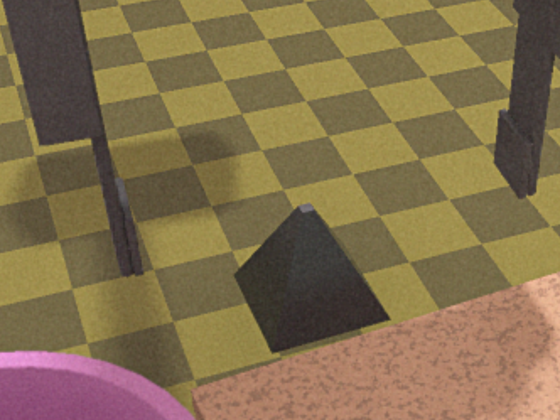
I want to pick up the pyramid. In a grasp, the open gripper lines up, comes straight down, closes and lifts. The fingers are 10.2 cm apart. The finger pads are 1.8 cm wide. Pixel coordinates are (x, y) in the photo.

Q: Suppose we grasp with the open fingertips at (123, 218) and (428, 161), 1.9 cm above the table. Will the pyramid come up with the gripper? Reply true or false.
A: false
